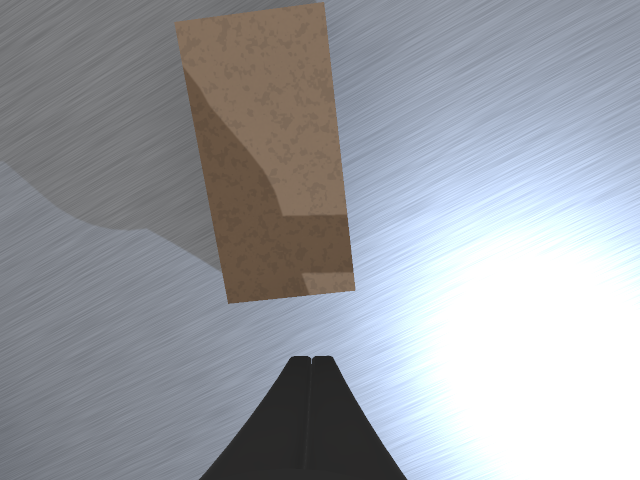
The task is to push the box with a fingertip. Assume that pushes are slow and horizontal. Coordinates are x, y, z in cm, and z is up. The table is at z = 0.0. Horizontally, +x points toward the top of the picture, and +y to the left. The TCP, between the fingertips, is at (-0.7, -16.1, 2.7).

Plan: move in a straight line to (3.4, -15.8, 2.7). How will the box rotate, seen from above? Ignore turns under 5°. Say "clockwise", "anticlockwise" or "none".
none

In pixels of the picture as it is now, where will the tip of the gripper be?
(301, 246)

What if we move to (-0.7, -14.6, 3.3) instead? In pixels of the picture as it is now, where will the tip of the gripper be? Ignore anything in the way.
(262, 375)
